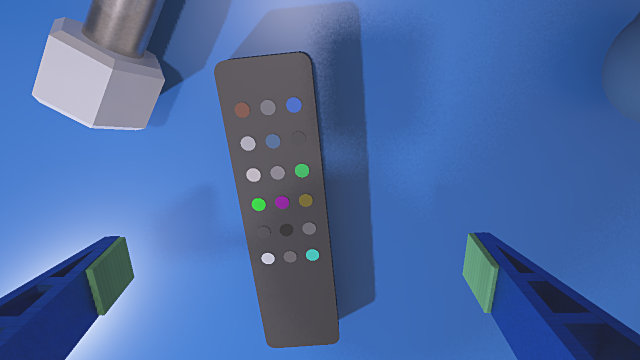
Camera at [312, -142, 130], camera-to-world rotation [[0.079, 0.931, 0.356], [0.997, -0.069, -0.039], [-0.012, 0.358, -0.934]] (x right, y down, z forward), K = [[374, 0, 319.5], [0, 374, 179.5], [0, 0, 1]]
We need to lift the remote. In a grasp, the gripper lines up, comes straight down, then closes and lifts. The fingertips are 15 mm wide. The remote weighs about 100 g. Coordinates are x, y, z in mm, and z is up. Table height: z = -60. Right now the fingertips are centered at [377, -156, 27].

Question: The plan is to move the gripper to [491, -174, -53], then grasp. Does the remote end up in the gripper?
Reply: No.
